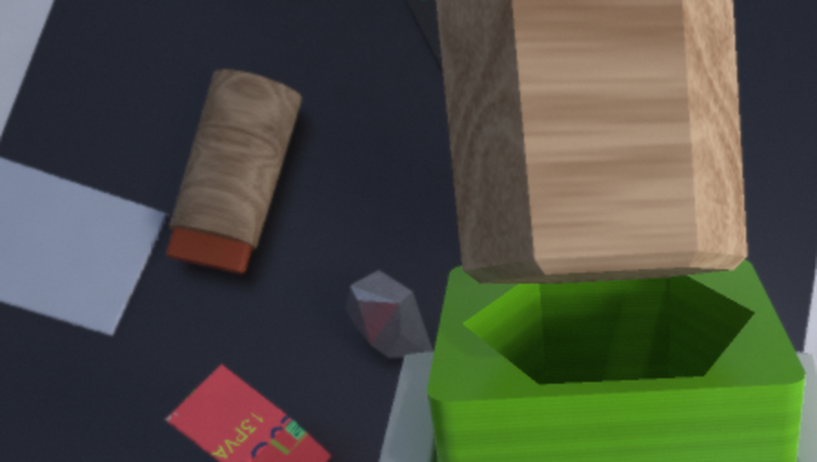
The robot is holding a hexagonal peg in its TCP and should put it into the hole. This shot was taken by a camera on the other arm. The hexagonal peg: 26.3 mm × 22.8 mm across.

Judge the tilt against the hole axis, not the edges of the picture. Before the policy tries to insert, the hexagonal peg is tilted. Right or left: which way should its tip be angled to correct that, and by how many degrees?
Left, 3 degrees
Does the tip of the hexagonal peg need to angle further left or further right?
Further left
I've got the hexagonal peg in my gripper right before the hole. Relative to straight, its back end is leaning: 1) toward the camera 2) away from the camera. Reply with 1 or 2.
2
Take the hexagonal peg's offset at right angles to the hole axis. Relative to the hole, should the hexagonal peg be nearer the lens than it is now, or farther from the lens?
Farther
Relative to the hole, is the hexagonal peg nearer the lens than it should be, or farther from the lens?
Nearer
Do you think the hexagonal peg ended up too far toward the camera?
Yes
